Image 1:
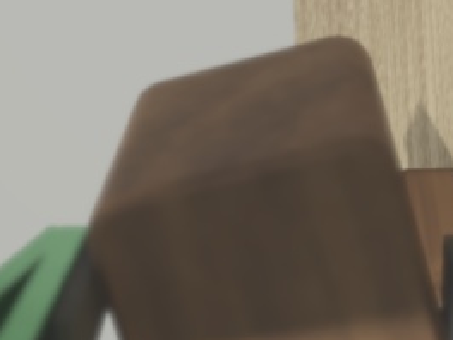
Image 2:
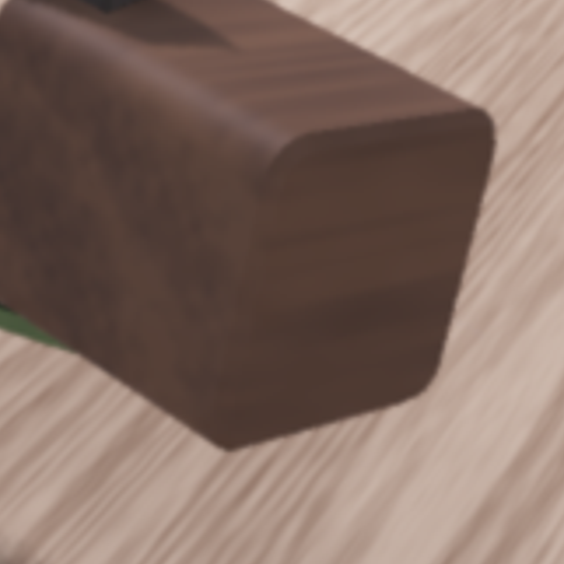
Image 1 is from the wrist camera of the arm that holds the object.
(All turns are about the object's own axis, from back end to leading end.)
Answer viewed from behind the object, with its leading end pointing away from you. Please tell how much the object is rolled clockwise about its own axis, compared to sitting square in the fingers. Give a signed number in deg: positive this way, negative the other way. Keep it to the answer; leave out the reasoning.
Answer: -16.2
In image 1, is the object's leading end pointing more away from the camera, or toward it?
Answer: away
